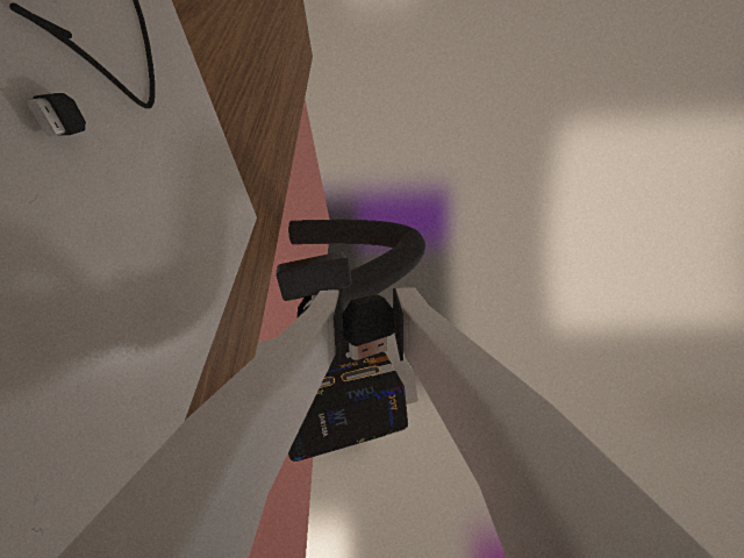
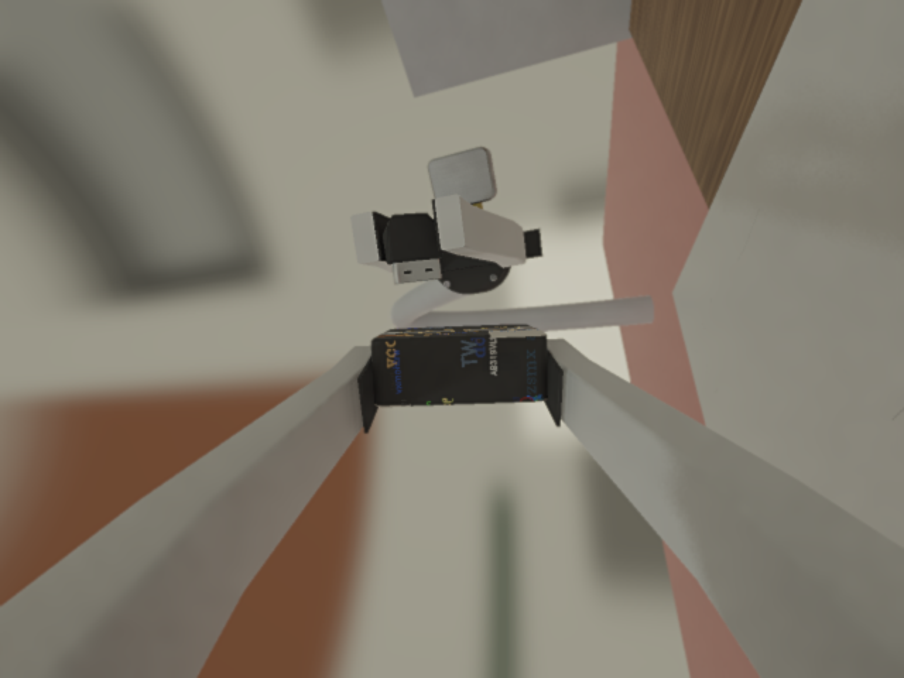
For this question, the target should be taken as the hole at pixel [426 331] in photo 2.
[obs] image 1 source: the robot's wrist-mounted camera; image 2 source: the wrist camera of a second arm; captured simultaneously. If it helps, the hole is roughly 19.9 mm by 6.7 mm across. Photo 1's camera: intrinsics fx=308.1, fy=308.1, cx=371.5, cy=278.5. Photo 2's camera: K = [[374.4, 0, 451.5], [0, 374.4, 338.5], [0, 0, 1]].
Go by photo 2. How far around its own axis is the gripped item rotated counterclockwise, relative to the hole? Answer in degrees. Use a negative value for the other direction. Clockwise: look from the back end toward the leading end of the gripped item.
+18
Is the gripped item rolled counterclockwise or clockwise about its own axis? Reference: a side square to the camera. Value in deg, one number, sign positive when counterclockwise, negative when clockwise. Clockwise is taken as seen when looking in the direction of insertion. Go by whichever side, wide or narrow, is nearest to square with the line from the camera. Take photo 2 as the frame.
+13
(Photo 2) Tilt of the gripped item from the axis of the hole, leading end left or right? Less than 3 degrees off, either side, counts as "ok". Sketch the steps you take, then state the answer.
Leading end at (418, 281)
20 mm back along its center line: (411, 232)
If it were straight, that would be at (415, 231)
The difference has a component of 4.6 px left
At about 2.48 px/mm, that's 4.6 / 2.48 = 1.9 mm
Its back end leans asin(1.9 / 20) = 5° that way, so its leading end points right
Answer: Right
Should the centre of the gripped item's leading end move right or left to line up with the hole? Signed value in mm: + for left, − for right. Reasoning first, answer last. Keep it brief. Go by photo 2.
Leading end at (418, 281), hole at (426, 331)
Gap along the axis ≈ 19.5 mm
Pushed straight in, it lands at (420, 328)
Its miss has a component of 6.3 px left
Scale that way ≈ 2.52 px/mm
Offset = 6.3 / 2.52 = 2.5 mm
Answer: -2.5
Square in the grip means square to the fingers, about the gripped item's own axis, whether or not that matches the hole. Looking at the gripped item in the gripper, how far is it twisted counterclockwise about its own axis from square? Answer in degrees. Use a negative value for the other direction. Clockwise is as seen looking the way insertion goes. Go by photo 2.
+31
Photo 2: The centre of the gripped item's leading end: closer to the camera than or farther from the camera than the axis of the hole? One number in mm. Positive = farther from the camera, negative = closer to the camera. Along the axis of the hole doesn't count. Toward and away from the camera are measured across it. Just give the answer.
+14.1
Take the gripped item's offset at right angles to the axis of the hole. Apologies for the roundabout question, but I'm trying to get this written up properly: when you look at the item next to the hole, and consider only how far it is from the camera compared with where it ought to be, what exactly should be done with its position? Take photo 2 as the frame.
Move it closer to the camera
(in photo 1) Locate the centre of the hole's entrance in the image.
(361, 373)
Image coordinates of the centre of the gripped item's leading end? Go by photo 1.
(369, 352)
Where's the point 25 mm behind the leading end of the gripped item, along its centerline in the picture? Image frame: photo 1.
(367, 302)
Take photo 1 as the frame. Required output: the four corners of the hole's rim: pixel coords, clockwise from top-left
(341, 374), (377, 365), (380, 372), (343, 381)
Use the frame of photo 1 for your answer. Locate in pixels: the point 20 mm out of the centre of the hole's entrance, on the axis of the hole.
(356, 339)
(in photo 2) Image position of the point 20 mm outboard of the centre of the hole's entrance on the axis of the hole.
(424, 278)
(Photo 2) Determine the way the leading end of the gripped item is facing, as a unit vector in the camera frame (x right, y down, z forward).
[0.13, 0.98, 0.11]
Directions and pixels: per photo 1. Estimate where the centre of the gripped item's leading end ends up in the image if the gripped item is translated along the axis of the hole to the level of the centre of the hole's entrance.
(374, 387)
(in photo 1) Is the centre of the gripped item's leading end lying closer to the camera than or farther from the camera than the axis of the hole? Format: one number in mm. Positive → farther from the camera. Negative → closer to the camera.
-13.2
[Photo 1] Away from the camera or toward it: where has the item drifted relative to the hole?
Toward it
